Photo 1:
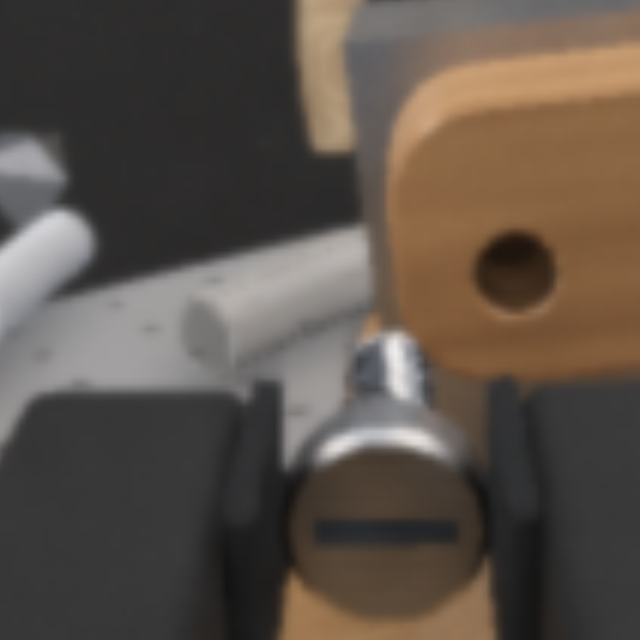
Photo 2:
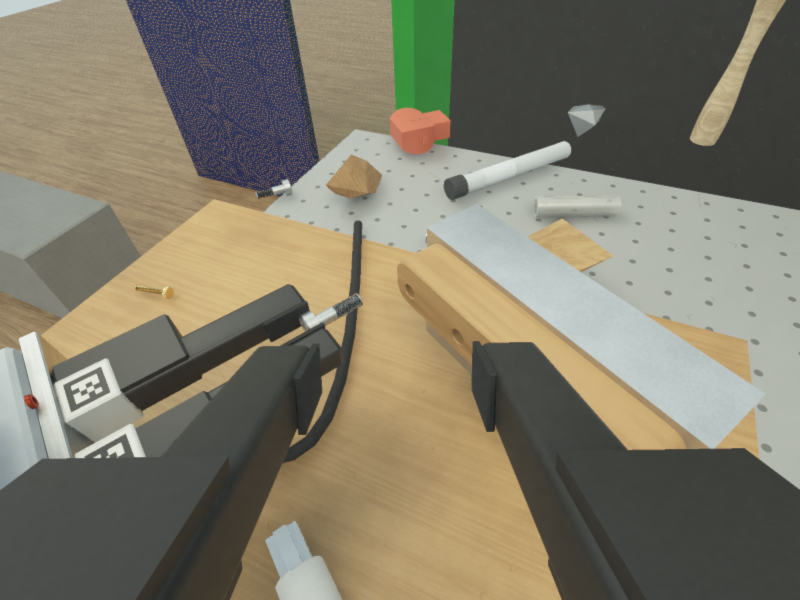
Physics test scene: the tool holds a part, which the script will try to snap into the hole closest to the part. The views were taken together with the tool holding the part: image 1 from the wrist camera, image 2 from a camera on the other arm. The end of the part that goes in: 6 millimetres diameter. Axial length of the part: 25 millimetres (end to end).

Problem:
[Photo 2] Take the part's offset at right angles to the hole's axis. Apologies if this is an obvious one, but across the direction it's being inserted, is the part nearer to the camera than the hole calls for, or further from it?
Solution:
further
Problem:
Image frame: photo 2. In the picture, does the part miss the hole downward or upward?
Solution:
It misses upward in the picture.
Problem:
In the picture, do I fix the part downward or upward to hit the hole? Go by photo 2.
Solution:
Fix it downward in the picture.
